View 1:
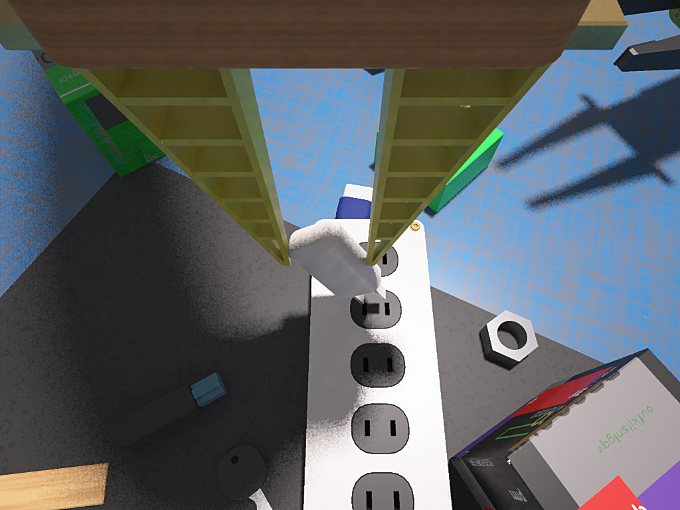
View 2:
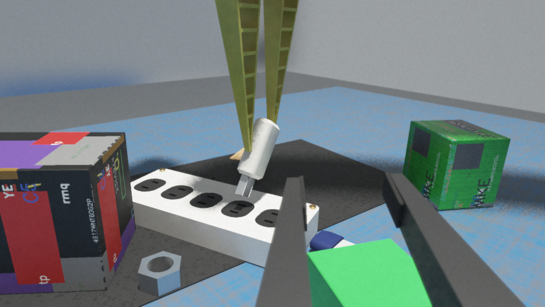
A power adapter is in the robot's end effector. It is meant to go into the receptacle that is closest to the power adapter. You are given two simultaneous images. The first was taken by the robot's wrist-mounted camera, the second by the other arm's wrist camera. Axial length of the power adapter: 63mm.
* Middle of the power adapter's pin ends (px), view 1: (373, 296)
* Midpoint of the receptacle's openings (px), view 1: (375, 308)
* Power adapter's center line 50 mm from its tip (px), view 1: (325, 251)
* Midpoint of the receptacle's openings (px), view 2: (237, 208)
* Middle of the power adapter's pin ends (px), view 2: (242, 195)
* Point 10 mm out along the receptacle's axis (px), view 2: (237, 197)
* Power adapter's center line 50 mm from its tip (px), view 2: (263, 136)
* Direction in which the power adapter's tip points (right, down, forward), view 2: [-0.34, 0.94, -0.08]
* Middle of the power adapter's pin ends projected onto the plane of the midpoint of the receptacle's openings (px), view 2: (242, 208)
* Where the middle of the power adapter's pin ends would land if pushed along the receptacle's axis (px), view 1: (372, 304)

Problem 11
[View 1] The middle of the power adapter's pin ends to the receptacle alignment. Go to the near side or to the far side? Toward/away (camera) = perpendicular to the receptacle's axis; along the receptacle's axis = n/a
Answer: Near side

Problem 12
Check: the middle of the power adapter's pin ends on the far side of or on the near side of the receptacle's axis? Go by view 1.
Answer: Far side

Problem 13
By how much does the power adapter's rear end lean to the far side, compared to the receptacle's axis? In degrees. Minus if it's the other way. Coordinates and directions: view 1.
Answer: 0

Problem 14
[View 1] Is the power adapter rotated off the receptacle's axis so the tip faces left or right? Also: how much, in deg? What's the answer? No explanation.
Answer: Right, 30°

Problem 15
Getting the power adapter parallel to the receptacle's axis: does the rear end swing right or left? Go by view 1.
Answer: Right
